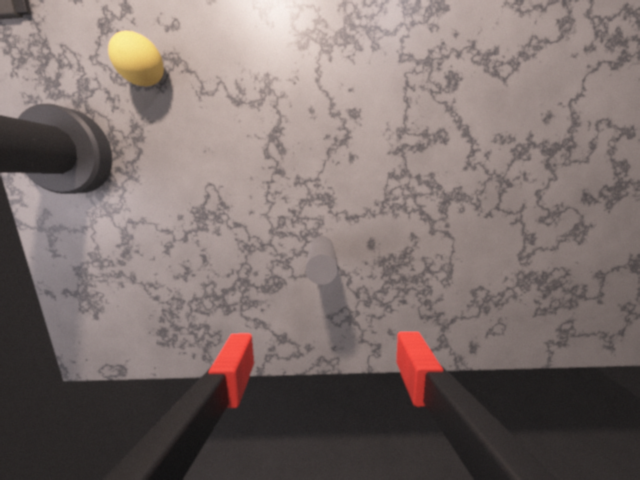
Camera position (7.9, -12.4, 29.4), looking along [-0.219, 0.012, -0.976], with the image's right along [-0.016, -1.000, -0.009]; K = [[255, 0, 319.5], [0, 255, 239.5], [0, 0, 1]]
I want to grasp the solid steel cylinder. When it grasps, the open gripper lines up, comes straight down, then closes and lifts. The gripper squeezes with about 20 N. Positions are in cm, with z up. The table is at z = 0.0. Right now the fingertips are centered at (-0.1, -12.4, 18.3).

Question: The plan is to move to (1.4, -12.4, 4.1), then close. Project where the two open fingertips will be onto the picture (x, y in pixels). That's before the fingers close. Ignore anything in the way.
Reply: (289, 248) and (358, 247)

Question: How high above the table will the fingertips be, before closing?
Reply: 4.1 cm

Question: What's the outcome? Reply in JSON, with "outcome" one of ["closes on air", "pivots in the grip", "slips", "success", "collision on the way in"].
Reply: {"outcome": "success"}

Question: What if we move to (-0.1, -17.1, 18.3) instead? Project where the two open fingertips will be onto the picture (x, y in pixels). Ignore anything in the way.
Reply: (347, 348) and (491, 347)

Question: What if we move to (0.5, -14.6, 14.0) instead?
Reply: (304, 299) and (413, 298)

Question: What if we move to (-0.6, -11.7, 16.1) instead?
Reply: (251, 332) and (373, 331)
